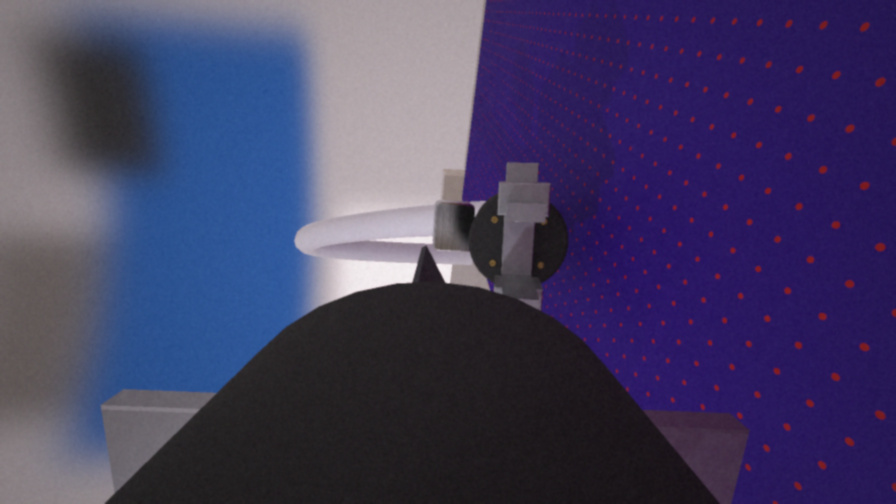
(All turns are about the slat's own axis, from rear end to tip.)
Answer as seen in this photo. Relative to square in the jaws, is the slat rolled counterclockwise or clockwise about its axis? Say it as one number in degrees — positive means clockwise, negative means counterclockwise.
-29
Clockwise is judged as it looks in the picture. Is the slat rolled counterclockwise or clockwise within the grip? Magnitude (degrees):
counterclockwise, 29 deg
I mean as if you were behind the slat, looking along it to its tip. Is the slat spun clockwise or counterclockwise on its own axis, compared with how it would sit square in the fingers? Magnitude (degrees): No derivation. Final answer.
counterclockwise, 29 deg
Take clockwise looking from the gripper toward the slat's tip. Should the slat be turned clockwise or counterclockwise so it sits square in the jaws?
clockwise
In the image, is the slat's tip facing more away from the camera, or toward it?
away
